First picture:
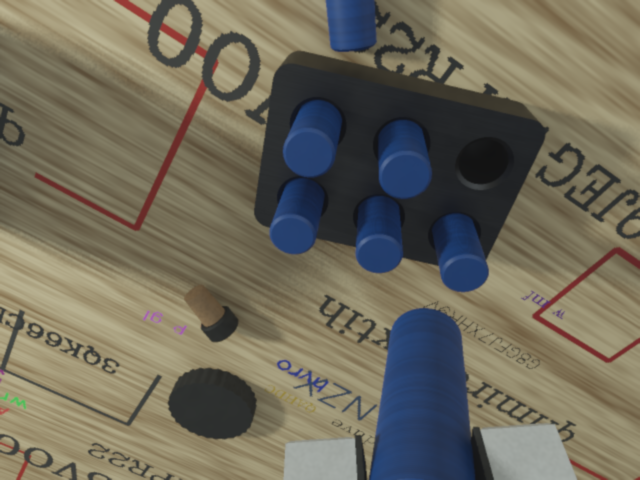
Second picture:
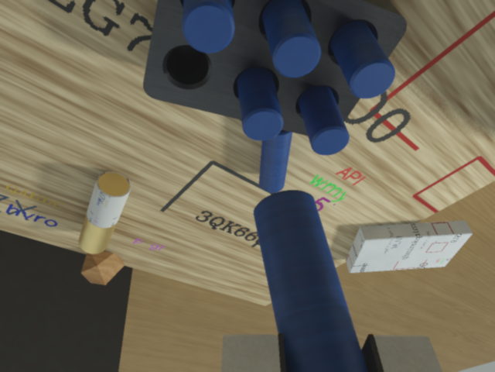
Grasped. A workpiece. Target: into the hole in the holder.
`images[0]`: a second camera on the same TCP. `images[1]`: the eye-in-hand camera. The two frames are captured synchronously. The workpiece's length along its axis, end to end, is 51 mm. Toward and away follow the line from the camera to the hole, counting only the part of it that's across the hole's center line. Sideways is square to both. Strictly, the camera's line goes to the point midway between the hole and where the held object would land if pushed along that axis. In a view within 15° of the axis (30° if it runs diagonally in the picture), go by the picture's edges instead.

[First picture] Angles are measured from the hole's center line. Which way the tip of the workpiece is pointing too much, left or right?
It points too much to the right.
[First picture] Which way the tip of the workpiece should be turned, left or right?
It should be turned to the left.
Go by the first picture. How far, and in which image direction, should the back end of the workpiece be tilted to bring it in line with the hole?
3° to the right
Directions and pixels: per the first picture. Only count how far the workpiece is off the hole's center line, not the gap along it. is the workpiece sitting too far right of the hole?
no
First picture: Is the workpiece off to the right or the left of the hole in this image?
The left
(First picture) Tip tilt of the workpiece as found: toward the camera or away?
As found, the tip is tilted 11° away from the camera.
